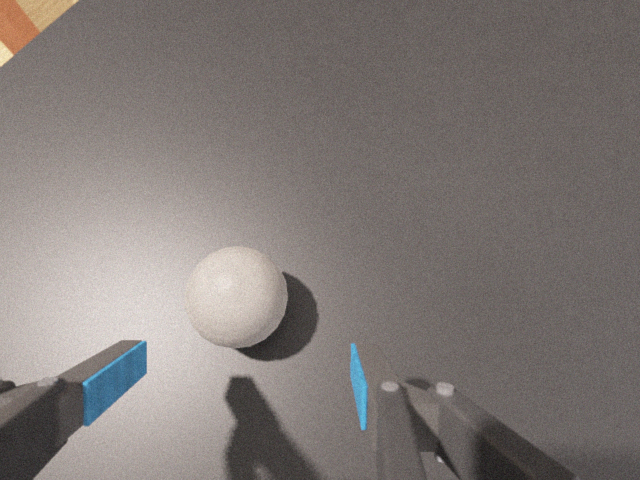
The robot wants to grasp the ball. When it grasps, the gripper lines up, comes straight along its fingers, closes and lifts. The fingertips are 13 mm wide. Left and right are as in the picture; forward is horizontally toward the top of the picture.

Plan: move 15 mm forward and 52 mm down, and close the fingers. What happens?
A finger catches its edge, and pushes it aside.

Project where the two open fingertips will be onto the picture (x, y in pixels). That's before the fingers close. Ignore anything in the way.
(192, 336) and (340, 338)

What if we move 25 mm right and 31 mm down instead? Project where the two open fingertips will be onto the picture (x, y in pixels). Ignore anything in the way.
(228, 362) and (397, 364)

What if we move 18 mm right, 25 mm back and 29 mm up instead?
(153, 439) and (423, 443)

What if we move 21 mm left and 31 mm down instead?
(129, 362) and (299, 364)

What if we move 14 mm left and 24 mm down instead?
(137, 361) and (314, 363)

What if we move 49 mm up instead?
(72, 342) and (366, 346)

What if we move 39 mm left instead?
(44, 356) and (249, 359)
